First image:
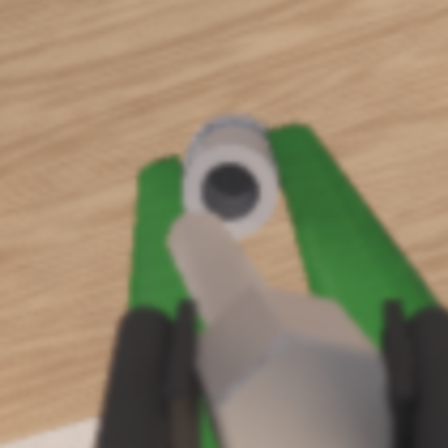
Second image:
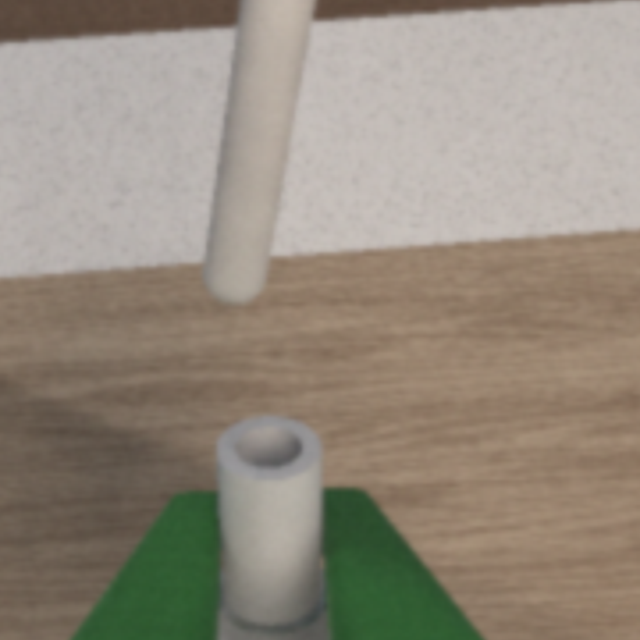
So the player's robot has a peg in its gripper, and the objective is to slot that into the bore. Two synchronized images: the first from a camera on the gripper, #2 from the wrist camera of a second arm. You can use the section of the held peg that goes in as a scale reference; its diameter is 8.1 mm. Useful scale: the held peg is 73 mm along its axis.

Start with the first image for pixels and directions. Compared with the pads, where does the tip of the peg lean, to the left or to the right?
Left
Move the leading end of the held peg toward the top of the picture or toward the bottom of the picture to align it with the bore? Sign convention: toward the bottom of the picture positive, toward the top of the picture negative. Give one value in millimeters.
-2.0
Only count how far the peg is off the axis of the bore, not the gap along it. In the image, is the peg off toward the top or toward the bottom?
Bottom
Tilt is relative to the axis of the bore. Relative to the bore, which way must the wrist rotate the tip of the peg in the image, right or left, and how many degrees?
Right, 11 degrees
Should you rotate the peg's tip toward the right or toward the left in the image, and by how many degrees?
Toward the right, 11°
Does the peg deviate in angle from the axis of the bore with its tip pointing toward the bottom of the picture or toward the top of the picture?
Up
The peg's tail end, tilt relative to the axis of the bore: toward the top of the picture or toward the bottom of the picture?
Down
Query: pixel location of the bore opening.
(229, 191)
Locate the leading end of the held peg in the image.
(195, 234)
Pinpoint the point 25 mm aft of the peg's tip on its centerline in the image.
(222, 280)
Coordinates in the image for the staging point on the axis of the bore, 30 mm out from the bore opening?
(223, 228)
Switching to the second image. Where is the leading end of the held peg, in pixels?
(230, 298)
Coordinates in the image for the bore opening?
(268, 447)
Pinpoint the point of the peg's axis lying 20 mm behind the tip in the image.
(253, 158)
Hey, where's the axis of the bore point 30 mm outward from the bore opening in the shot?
(264, 252)
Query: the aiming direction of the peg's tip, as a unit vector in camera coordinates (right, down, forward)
[-0.14, 0.86, 0.50]
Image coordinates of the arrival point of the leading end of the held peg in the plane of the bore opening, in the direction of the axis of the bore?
(236, 451)
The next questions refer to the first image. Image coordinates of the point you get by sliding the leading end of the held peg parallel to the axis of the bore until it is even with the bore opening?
(203, 204)
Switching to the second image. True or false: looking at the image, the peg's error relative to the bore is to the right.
False
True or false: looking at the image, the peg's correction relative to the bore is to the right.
True
